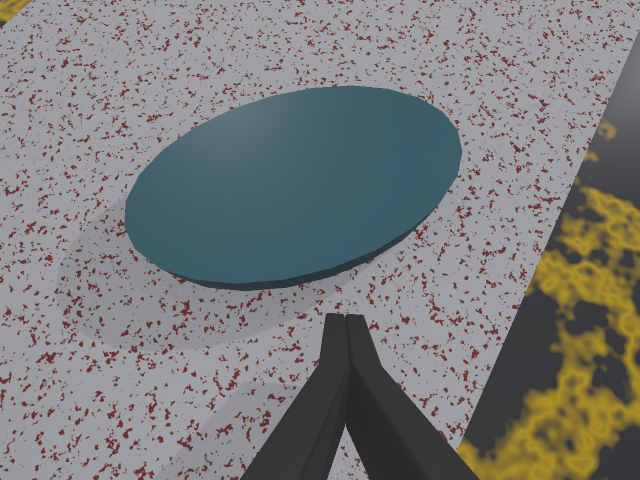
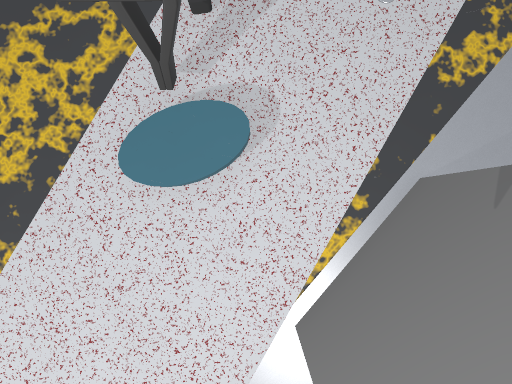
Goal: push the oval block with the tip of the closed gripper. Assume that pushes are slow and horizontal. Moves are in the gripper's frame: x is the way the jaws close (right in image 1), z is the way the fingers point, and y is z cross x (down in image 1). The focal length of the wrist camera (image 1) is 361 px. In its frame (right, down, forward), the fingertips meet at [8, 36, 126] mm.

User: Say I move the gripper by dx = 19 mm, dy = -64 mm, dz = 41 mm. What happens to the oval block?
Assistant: It slides, and turns counterclockwise by about 35° (seen from above).

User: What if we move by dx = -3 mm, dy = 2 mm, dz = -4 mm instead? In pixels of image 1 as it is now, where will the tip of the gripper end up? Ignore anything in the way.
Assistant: [333, 352]
